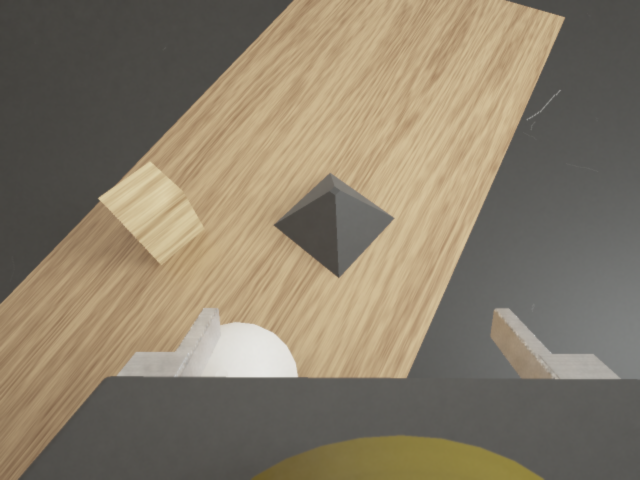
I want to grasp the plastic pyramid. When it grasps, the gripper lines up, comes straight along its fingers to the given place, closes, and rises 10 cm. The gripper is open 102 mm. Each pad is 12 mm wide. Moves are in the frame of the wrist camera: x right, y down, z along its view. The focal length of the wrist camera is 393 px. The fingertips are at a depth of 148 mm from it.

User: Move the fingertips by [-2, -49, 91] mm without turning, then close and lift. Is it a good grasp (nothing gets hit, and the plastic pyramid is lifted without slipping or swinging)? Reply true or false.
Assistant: false

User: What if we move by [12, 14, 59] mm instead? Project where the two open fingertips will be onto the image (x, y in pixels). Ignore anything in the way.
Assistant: [271, 324] and [465, 324]
